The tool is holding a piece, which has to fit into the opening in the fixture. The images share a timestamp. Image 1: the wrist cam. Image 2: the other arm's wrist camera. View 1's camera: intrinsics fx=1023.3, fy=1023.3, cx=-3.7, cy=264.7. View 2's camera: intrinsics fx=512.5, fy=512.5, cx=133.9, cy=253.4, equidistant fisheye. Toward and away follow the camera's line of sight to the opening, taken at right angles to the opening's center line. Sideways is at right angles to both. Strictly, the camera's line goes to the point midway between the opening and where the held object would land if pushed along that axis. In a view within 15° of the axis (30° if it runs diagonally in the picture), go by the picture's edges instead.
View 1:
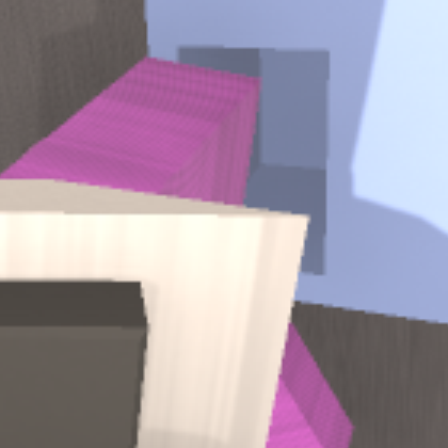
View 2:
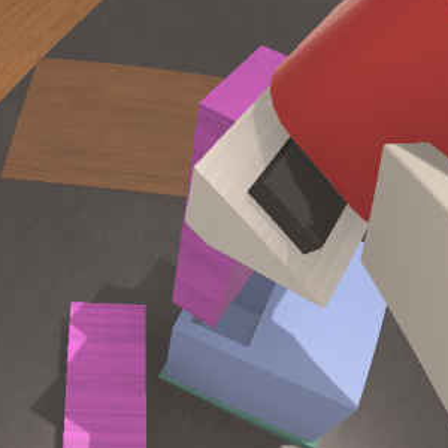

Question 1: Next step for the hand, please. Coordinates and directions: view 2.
Turn the piece 9 degrees counterclockwise, as seen from its rear end. Shift the piece 10 mm right. Then guide it straight in.
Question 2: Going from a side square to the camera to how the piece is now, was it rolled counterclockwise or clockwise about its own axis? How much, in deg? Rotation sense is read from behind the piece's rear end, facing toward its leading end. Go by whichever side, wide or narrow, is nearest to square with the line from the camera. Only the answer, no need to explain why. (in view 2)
18 degrees clockwise
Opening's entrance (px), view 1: (252, 162)
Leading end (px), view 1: (191, 163)
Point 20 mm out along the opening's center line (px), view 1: (210, 214)
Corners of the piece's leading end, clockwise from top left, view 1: (146, 56), (261, 79), (234, 263), (131, 235)
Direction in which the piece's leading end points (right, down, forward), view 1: [0.50, -0.47, 0.73]
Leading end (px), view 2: (215, 283)
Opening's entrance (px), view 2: (238, 295)
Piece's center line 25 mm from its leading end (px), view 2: (225, 249)
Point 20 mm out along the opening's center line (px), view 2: (247, 268)
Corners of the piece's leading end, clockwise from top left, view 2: (217, 243), (256, 267), (213, 328), (171, 301)
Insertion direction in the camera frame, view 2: [-0.01, 0.55, 0.83]
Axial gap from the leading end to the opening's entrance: 1 mm
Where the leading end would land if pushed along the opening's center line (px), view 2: (215, 285)
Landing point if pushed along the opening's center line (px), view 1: (194, 160)
